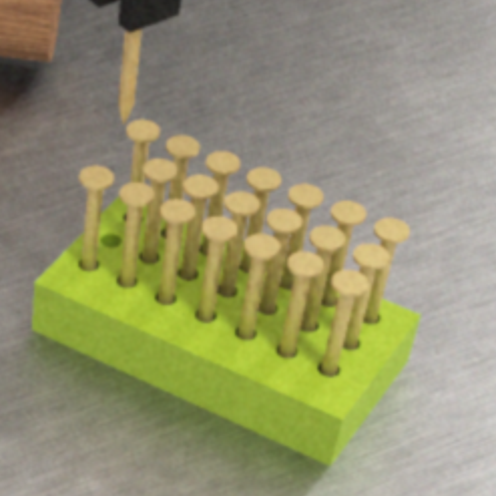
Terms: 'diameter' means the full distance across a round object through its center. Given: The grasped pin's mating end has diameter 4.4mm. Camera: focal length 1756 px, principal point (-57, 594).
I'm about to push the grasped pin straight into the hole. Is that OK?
Yes. It's lined up and straight, so guide it straight in.
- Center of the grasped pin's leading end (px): (124, 123)
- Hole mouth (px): (111, 240)
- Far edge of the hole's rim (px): (112, 234)
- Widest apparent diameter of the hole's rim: 21 px
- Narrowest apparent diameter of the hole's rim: 14 px
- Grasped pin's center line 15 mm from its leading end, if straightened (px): (128, 77)
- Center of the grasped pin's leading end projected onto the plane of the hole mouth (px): (111, 242)
